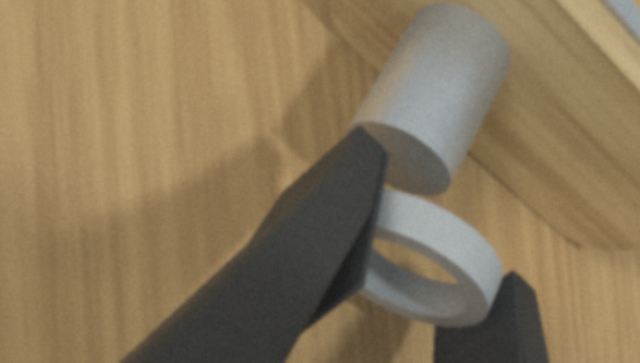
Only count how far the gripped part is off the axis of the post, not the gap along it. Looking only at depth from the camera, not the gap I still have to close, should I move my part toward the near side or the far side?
Toward the near side.
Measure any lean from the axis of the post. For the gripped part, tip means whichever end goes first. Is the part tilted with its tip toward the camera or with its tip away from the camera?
It's tilted 2° with its tip away from the camera.
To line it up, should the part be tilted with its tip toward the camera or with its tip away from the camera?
Tilt it 2° with its tip toward the camera.
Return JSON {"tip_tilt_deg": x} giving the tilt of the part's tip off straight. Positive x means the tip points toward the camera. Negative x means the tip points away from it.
{"tip_tilt_deg": -2}
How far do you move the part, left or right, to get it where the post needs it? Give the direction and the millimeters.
9.2 mm left
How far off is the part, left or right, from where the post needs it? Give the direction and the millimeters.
9.2 mm right
